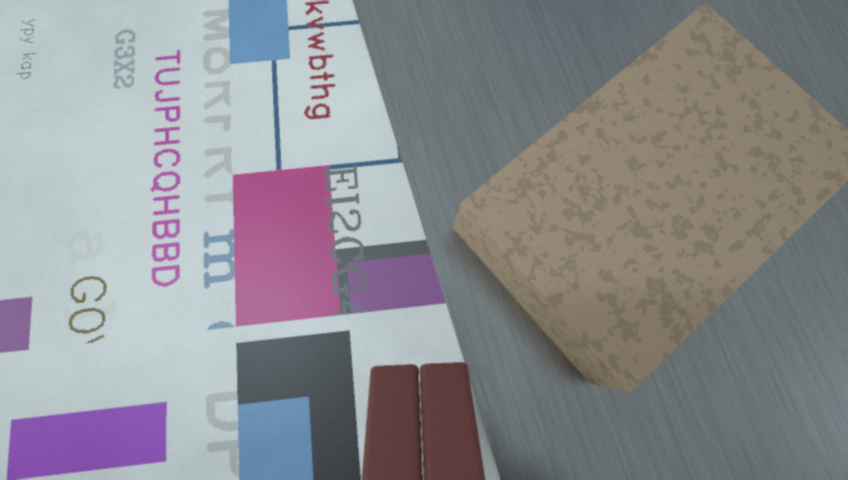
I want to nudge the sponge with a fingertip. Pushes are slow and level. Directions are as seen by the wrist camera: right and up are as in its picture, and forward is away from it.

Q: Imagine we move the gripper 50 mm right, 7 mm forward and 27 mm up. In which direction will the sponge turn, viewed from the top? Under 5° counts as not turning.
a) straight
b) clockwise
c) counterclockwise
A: c
